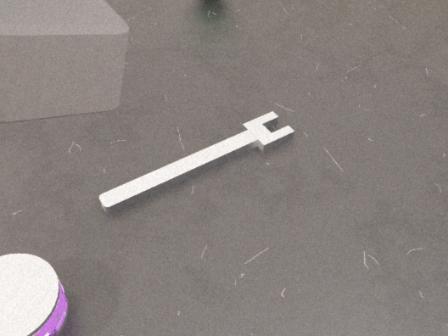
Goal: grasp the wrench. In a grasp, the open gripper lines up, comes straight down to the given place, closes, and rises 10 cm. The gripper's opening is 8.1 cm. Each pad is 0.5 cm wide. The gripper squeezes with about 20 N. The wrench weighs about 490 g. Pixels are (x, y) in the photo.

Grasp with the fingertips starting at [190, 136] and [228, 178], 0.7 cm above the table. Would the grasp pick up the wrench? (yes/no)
yes
